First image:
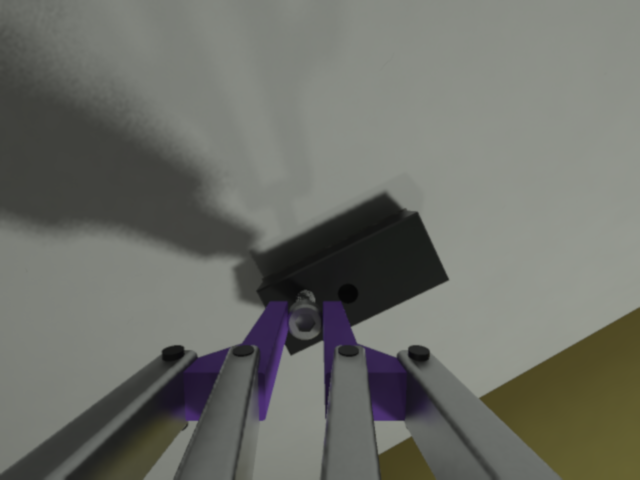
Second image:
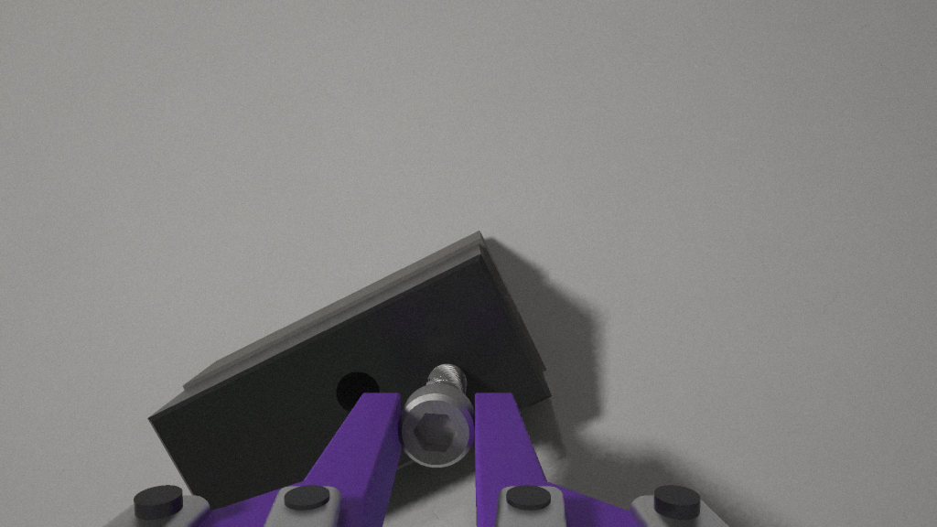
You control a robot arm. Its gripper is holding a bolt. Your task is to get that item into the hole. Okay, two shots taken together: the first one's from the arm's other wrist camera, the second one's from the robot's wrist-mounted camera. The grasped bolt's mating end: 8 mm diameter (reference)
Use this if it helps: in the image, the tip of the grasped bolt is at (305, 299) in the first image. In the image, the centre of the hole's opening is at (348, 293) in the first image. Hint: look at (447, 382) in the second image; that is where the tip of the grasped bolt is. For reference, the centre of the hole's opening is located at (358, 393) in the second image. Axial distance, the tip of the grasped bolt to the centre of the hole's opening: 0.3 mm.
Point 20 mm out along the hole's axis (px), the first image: (352, 309)
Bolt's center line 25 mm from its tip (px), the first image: (305, 321)
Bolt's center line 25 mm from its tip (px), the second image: (436, 428)
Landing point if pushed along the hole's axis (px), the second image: (447, 381)
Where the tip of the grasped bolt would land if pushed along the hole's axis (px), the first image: (305, 299)
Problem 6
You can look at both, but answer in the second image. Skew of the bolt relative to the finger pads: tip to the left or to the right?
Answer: Right
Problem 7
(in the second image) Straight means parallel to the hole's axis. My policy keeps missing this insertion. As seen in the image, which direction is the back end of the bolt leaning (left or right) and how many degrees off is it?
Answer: Left, 2 degrees
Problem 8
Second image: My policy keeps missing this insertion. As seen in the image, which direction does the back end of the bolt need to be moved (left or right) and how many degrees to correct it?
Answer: Right, 2 degrees
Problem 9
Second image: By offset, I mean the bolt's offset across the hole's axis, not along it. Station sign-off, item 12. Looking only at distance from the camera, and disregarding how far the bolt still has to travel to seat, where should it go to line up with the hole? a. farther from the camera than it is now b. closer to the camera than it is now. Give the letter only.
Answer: a
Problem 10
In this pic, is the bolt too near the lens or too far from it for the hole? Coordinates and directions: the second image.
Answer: Too near
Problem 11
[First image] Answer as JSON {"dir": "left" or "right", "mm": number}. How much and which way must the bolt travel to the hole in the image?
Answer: {"dir": "right", "mm": 18.0}
